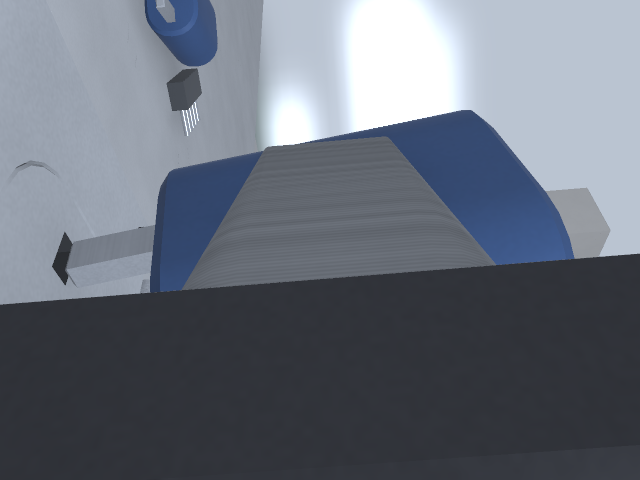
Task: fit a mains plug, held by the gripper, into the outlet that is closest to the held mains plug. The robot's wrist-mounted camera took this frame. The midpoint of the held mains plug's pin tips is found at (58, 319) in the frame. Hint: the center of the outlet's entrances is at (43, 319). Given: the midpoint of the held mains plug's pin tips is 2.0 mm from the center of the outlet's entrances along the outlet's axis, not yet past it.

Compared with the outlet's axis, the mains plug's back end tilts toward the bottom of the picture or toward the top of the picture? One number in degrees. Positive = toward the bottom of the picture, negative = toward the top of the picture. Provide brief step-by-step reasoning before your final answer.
Tip at (58, 319)
50 mm back along its center line: (410, 244)
If it were straight, that would be at (421, 290)
The difference has a component of 48.0 px toward the top of the picture
At about 7.24 px/mm, that's 48.0 / 7.24 = 6.6 mm
Its back end leans asin(6.6 / 50) = 8° that way, so its tip points toward the bottom of the picture
Answer: -8

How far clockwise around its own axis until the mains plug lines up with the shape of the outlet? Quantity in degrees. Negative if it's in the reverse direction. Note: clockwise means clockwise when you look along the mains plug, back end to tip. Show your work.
Across its tip, its midline runs from (52, 309) to (65, 328)
Matched to the outlet, that would run from (51, 311) to (65, 327)
So it's rolled about 7° clockwise
Answer: -7

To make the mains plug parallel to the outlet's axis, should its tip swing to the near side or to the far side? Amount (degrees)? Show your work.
If it were straight, the mains plug would be seen about 63° from end-on
It's seen about 66° from end-on
Its back end leans 66 - 63 = 3° to the far side, so its tip points to the near side
Answer: 3° to the far side
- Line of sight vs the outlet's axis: 61°
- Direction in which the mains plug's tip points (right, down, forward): [-0.98, 0.21, -0.04]
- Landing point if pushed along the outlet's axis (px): (44, 320)
